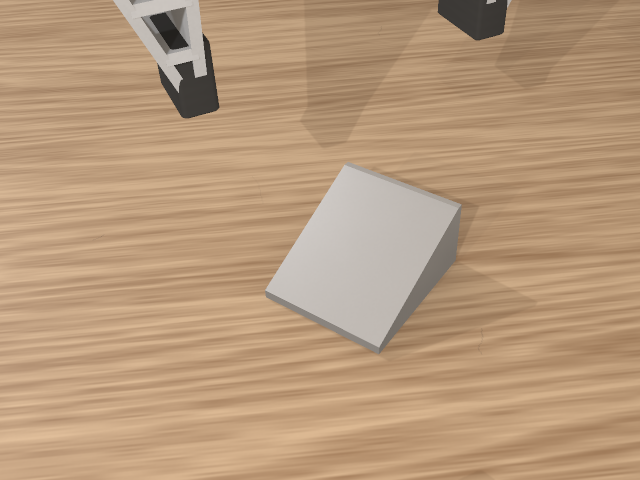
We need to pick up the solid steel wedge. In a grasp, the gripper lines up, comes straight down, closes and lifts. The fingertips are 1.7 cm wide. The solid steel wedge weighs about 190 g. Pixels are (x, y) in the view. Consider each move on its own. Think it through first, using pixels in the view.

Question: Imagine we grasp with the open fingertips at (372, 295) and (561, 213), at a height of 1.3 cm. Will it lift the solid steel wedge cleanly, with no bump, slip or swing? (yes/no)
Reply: Way in: clear.
The fingers overlap it by 0.7 cm from their tips.
They meet a corner or a slope.
That's too steep for friction to hold.
Answer: no

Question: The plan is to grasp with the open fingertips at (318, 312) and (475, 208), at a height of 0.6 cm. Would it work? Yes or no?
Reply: Way in: clear.
The fingers overlap it by 1.7 cm from their tips.
They meet a corner or a slope.
That's too steep for friction to hold.
Answer: No
